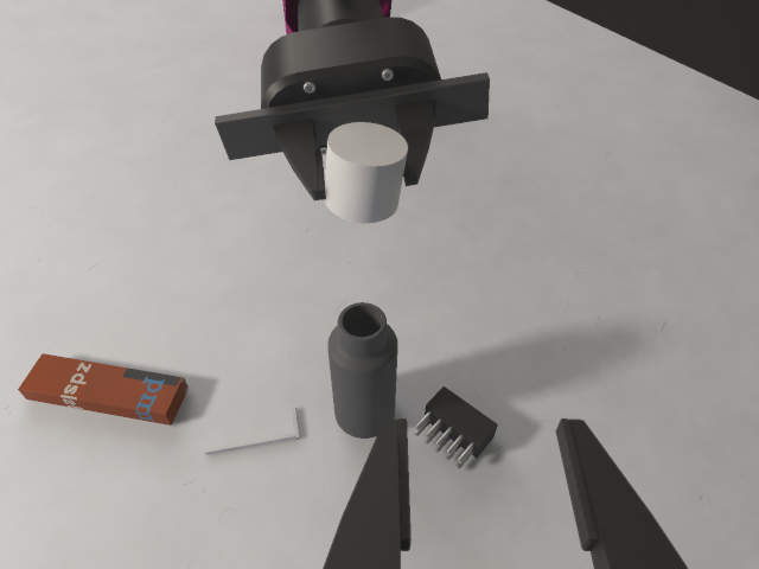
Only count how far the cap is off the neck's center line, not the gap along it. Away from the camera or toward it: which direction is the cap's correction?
Away from the camera.
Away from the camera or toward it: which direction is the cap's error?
Toward the camera.
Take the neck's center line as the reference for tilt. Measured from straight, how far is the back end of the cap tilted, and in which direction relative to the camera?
4°, away from the camera
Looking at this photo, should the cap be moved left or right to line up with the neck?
It should be moved left.
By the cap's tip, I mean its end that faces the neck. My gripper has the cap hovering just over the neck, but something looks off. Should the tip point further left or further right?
Further right.
